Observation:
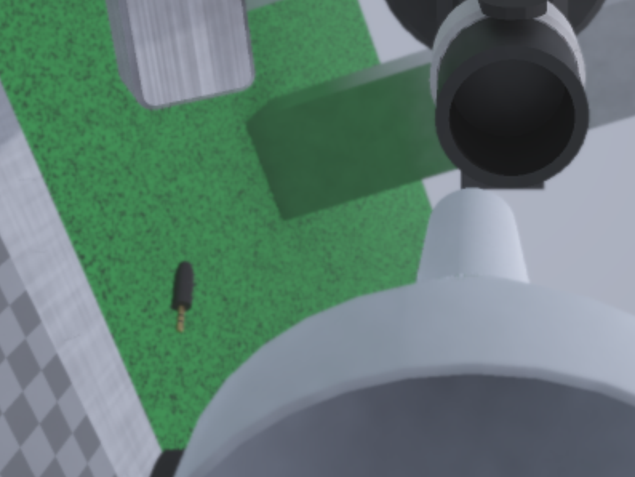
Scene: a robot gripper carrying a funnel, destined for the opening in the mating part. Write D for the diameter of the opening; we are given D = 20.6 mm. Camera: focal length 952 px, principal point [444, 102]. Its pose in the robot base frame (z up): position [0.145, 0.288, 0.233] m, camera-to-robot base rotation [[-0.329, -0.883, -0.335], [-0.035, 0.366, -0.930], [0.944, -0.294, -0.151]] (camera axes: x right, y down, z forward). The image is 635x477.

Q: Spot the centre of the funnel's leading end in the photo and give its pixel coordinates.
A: [471, 227]
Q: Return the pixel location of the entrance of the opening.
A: [511, 119]
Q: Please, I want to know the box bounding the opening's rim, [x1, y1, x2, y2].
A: [449, 59, 574, 175]
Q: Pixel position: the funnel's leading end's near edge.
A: [469, 188]
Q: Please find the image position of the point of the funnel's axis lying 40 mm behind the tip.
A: [473, 427]
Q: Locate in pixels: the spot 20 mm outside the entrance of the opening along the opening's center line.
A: [518, 171]
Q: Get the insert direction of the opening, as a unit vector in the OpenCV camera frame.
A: [0.02, -0.36, 0.93]
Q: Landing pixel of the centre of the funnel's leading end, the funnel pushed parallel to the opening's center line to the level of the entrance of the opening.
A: [471, 139]
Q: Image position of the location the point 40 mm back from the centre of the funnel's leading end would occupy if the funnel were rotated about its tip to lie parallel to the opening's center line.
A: [473, 428]
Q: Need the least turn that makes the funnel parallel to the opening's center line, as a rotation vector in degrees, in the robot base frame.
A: [0, 0, 0]
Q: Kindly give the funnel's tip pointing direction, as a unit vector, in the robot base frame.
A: [0.00, -1.00, -0.01]
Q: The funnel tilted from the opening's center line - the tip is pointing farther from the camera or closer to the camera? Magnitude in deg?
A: 0 deg
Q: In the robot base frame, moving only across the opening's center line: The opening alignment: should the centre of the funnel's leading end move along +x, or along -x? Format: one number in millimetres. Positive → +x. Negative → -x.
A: 1.3
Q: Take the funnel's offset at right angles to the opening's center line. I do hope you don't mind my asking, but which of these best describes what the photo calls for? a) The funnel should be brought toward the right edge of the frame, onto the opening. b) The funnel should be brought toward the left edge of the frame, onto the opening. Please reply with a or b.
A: a
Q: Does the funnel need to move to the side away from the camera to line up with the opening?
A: No
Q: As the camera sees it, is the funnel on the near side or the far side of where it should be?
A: the far side
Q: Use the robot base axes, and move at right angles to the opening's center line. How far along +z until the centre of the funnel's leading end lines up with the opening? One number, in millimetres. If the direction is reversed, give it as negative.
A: 7.5
